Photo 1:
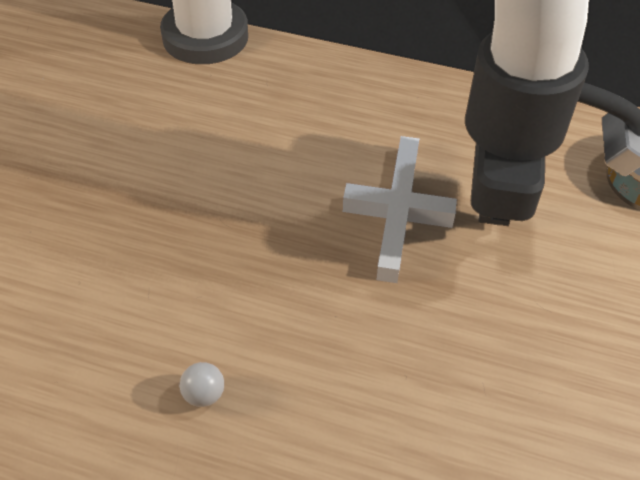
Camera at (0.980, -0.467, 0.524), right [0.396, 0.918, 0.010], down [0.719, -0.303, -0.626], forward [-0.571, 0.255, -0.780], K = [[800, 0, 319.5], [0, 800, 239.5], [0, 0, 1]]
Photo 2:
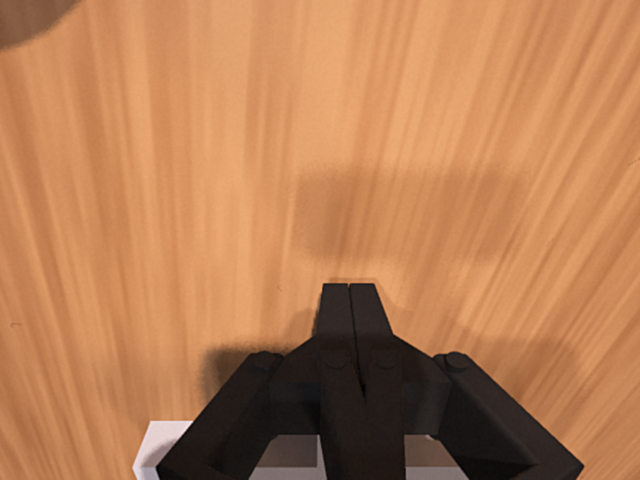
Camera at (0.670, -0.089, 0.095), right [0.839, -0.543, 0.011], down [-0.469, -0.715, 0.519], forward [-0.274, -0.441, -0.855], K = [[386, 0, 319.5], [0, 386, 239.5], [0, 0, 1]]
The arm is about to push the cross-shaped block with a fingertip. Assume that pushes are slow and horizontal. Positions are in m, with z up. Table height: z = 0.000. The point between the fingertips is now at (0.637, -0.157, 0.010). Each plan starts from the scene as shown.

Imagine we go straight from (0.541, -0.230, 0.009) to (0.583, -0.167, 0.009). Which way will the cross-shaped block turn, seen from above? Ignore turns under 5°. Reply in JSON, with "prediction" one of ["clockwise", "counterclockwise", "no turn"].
{"prediction": "clockwise"}

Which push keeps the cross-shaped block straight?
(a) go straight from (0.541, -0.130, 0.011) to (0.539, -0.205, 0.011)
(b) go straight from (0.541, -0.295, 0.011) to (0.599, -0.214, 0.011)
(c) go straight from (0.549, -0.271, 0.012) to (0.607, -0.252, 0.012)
(b)

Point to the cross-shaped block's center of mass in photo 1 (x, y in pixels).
(399, 205)

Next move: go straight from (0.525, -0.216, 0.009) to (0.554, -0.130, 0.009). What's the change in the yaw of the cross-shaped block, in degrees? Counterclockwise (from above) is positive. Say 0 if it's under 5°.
-31

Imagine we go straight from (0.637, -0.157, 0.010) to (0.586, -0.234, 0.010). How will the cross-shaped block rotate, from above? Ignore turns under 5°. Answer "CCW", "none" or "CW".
none

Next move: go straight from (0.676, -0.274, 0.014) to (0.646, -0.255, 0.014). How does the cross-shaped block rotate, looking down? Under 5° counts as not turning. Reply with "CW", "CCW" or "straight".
straight

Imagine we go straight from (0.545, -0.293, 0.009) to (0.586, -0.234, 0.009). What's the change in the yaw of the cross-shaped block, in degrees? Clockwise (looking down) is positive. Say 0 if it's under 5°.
0

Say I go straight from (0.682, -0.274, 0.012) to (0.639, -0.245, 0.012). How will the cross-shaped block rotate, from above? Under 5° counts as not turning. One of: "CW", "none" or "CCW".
none

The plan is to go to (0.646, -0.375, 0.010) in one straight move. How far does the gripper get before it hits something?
About 0.025 m
